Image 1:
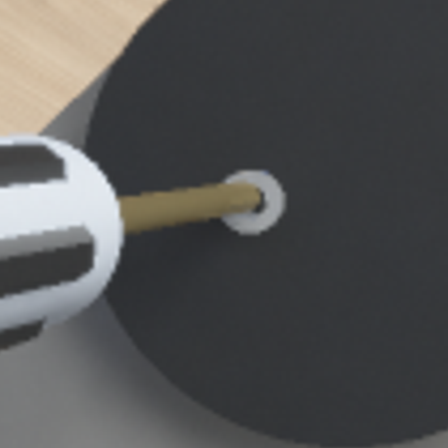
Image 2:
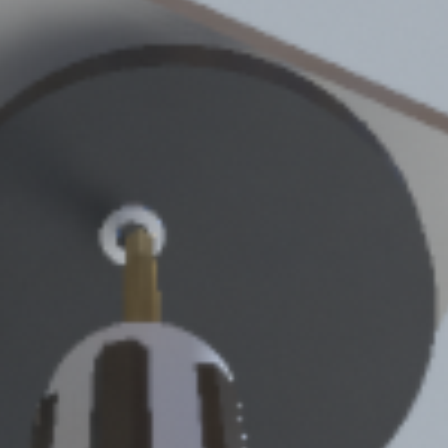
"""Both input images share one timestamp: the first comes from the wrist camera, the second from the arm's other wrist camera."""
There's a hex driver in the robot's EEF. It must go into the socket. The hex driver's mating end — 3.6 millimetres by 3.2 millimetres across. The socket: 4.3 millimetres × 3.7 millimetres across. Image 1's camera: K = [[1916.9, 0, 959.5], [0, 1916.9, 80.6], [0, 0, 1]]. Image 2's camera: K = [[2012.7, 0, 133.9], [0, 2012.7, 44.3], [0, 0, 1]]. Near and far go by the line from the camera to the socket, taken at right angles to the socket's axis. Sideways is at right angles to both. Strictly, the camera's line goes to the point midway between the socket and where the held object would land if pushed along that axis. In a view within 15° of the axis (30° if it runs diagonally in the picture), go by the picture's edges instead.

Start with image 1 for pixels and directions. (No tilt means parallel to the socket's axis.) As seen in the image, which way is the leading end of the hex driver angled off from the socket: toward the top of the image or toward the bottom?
bottom

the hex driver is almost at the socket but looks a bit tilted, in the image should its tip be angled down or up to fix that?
its tip should be angled up.

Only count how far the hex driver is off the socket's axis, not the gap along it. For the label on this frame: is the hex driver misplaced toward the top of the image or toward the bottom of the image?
Top

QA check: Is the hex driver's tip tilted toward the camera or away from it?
The tip is tilted 4° toward the camera.
